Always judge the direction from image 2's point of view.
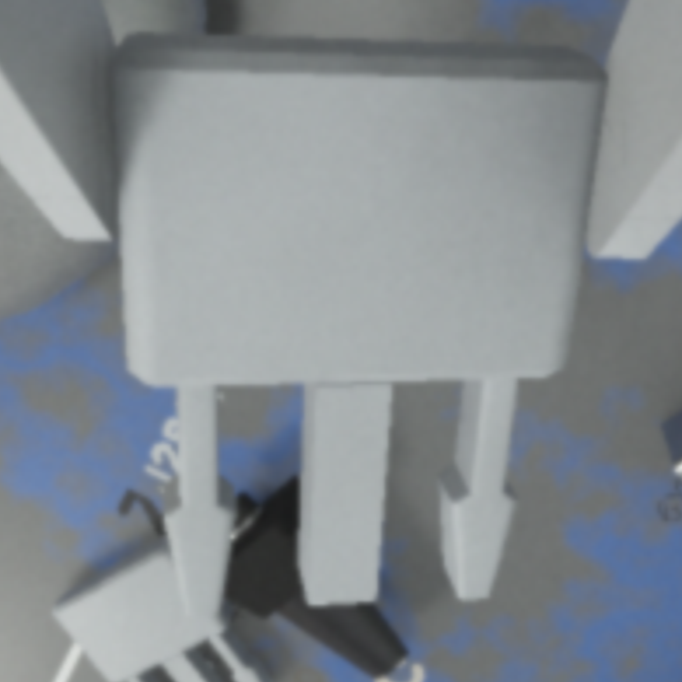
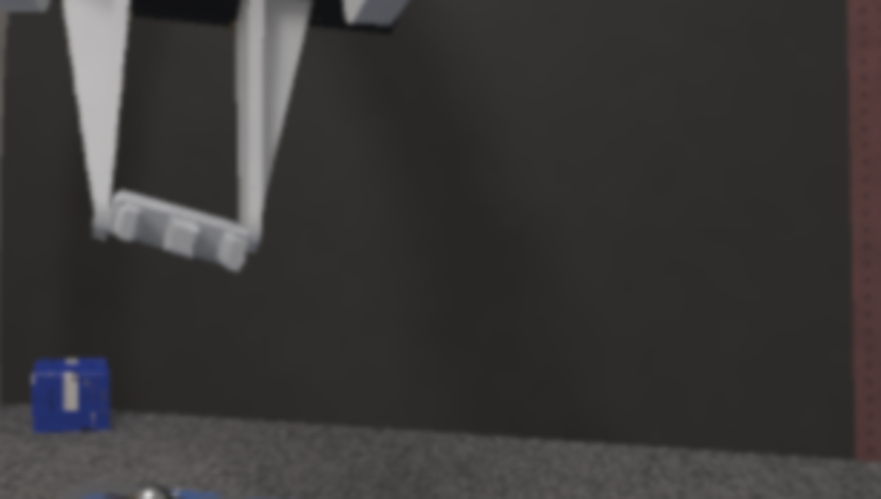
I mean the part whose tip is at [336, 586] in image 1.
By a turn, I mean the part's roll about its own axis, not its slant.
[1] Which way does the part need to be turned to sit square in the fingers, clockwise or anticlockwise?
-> anticlockwise

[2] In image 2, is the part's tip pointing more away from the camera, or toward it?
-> toward
